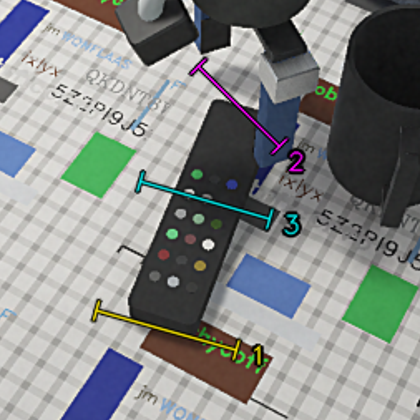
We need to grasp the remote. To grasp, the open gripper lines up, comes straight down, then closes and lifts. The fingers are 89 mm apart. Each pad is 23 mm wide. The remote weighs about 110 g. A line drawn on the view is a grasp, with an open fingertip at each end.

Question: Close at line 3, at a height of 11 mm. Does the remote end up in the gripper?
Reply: Yes.
